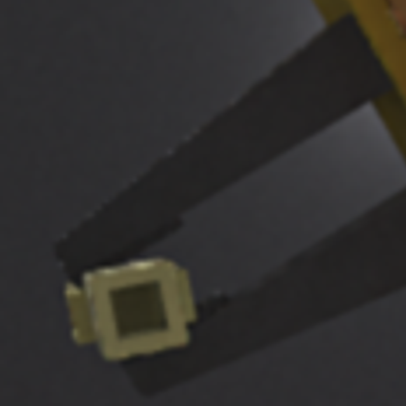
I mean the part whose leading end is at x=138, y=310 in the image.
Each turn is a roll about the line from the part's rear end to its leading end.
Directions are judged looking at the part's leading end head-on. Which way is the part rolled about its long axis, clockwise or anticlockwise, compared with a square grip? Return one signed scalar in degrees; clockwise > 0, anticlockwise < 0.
19
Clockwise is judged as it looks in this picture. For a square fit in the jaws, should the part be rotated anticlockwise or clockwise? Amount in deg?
19° anticlockwise
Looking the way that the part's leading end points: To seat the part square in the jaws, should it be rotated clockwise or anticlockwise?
Clockwise
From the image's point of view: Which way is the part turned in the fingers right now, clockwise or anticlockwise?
Clockwise
